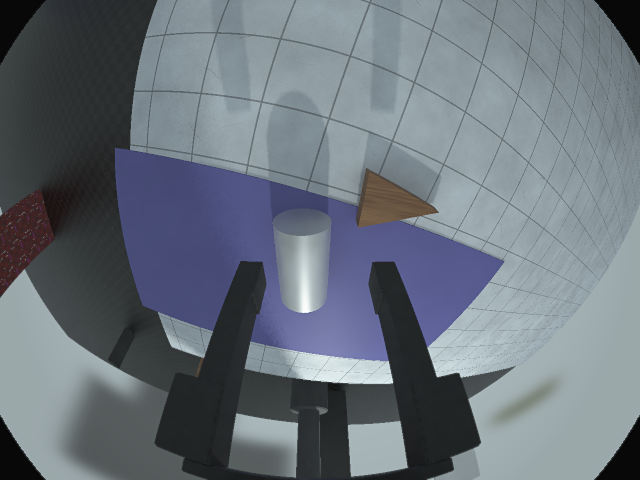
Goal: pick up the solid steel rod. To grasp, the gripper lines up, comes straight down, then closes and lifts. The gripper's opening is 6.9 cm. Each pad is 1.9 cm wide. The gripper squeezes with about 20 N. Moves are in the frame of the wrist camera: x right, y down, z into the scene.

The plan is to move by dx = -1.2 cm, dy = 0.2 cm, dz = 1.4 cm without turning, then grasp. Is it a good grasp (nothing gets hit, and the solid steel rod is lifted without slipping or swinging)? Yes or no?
No

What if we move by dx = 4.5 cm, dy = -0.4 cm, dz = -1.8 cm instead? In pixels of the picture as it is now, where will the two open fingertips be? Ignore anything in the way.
(335, 271) and (443, 268)

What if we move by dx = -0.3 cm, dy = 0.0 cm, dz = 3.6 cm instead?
(271, 266) and (356, 266)

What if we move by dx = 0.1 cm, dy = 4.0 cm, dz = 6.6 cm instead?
(282, 303) and (354, 303)

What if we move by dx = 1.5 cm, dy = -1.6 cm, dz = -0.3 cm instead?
(285, 249) and (392, 249)
